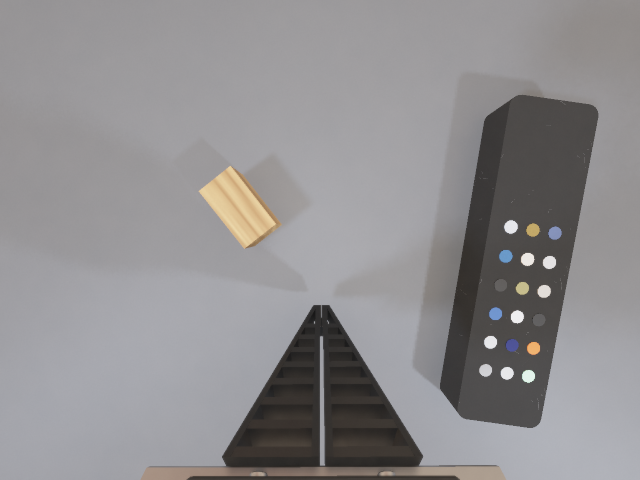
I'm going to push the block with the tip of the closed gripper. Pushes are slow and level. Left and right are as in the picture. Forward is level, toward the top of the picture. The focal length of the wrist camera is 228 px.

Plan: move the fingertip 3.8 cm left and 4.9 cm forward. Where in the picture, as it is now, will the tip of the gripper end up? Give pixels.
(254, 224)

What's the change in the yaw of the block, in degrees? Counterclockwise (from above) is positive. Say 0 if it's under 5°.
0

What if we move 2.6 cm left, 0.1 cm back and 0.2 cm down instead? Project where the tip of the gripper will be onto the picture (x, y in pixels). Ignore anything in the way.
(277, 310)

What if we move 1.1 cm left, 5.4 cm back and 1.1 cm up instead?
(301, 415)

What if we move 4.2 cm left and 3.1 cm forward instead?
(247, 256)

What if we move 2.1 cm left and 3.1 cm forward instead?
(285, 257)

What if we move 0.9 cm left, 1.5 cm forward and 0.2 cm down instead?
(305, 282)

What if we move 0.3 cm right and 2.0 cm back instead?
(327, 344)
